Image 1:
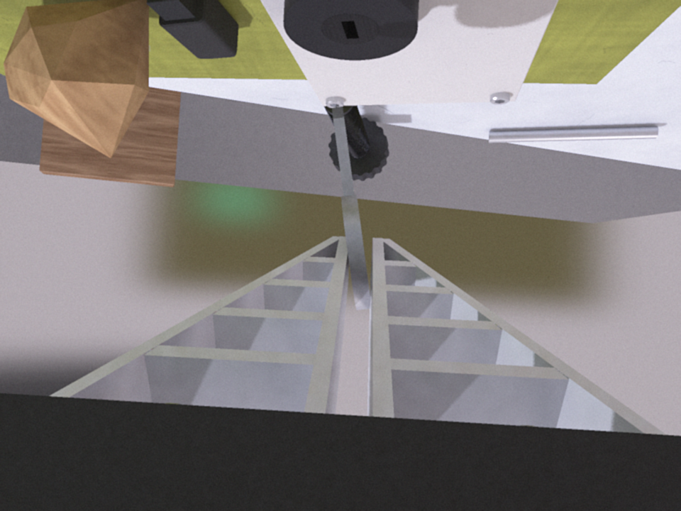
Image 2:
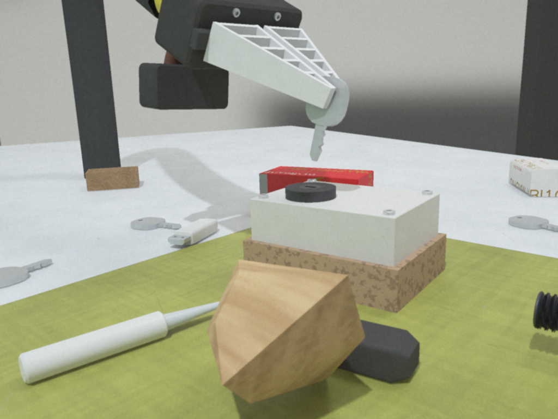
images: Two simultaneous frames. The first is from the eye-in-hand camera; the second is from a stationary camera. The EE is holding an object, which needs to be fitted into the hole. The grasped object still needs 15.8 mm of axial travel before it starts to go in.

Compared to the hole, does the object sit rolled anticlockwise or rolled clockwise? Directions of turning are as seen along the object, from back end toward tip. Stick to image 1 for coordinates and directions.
clockwise
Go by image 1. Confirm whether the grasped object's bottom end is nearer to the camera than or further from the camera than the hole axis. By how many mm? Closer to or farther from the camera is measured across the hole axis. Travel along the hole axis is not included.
5.4 mm further
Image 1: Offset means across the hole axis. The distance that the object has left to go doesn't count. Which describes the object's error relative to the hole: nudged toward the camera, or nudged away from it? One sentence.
It's nudged away from the camera.
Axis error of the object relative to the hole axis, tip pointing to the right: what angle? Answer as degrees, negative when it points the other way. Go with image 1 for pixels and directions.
-10
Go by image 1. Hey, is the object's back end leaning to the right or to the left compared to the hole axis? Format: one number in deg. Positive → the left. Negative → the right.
-10
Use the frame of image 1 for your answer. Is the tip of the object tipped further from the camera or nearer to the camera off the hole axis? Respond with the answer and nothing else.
nearer
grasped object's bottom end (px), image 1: [337, 108]
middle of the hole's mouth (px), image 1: [350, 29]
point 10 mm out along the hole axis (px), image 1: [348, 74]
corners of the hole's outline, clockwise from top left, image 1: [340, 21], [354, 20], [359, 38], [346, 38]
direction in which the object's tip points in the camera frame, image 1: [-0.14, -0.99, -0.06]
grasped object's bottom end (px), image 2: [314, 161]
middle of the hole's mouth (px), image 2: [310, 186]
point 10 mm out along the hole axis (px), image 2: [310, 169]
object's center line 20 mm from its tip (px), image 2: [321, 125]
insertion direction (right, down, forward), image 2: [0.03, 0.97, 0.24]
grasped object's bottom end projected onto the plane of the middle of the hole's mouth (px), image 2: [314, 188]
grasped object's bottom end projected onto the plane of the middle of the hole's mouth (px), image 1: [340, 41]
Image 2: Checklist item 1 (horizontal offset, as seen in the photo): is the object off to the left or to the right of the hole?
Right
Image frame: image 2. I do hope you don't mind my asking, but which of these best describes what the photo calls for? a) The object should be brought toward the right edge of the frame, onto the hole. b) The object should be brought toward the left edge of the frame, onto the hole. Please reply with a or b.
b
